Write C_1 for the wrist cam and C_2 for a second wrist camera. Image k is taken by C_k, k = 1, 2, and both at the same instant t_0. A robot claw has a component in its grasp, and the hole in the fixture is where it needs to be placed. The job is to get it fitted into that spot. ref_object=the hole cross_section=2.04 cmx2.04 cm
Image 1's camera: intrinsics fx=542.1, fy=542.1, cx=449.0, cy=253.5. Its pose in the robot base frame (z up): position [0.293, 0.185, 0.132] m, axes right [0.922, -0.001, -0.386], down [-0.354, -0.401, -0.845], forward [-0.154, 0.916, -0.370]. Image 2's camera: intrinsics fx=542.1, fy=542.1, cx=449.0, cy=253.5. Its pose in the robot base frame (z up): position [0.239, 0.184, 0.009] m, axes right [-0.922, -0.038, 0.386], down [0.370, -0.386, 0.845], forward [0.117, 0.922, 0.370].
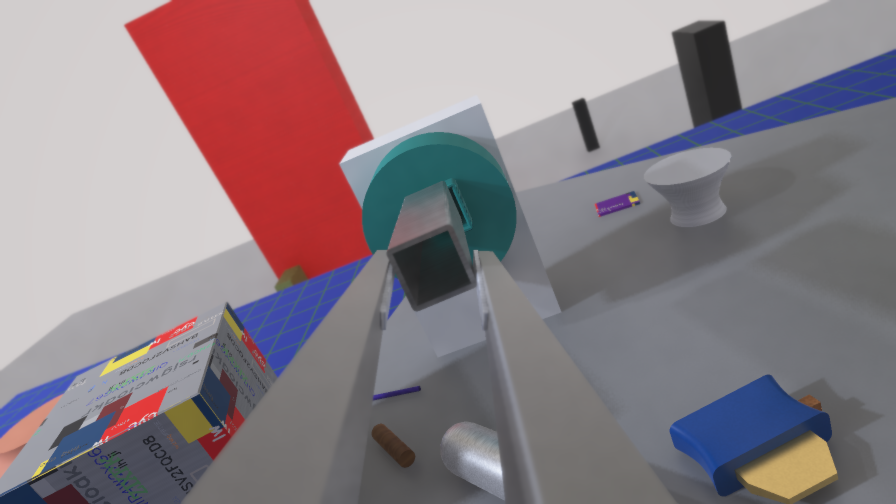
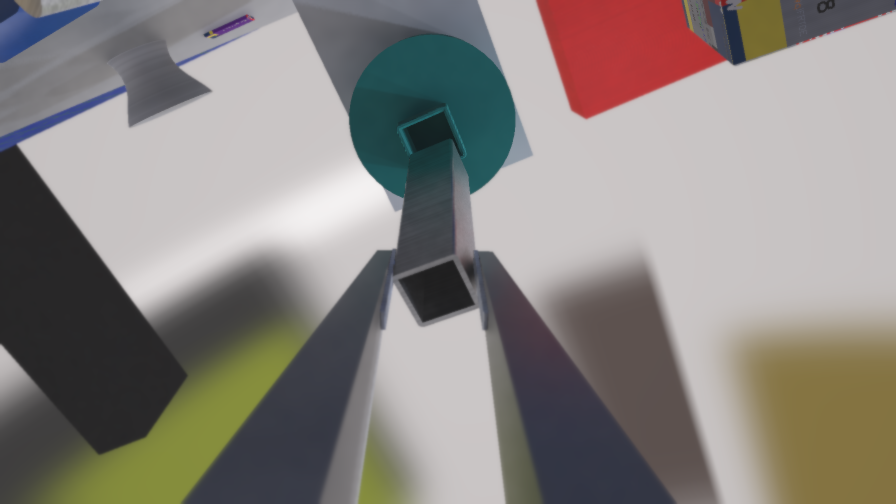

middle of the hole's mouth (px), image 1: [440, 215]
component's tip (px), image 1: [432, 209]
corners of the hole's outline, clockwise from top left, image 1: [411, 205], [451, 188], [468, 226], [429, 242]
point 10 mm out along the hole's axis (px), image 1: [440, 223]
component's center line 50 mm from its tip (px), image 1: [432, 234]
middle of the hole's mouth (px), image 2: [431, 142]
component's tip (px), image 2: [439, 166]
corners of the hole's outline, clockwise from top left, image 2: [401, 129], [443, 111], [461, 153], [420, 171]
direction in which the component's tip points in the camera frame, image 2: [-0.01, -0.52, 0.85]
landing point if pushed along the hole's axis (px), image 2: [439, 159]
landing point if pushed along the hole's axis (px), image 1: [433, 199]
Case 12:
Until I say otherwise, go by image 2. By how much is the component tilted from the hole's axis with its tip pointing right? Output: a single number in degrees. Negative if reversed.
0
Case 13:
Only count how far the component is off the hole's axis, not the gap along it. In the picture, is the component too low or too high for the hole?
It's too low in the picture.
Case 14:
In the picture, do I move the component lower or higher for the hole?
Move it higher in the picture.
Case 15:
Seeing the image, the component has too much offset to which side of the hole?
The right
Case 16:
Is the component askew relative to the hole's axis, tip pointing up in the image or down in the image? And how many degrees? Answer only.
up, 8 degrees
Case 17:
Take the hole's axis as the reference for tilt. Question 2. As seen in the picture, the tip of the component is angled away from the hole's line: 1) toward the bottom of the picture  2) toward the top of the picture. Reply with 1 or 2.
2
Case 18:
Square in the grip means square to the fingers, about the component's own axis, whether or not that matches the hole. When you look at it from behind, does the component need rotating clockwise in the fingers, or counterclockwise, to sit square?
clockwise
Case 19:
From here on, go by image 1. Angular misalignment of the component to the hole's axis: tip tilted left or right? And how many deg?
0 degrees
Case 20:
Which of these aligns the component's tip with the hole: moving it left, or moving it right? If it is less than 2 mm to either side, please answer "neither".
right
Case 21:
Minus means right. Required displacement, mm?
-3.5 mm
